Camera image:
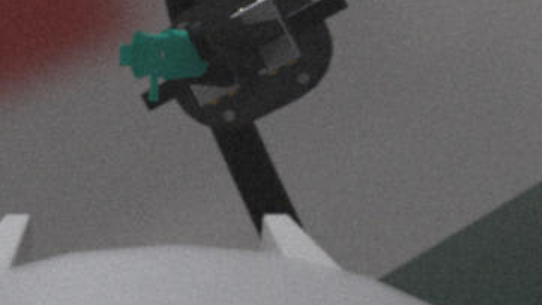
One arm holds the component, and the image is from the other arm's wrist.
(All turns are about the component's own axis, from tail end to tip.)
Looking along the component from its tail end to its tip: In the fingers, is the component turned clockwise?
no
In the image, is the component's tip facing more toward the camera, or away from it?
toward
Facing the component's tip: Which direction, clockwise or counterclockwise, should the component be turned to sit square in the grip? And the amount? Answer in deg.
28.6 degrees counterclockwise
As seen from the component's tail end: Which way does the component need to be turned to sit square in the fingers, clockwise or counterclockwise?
clockwise
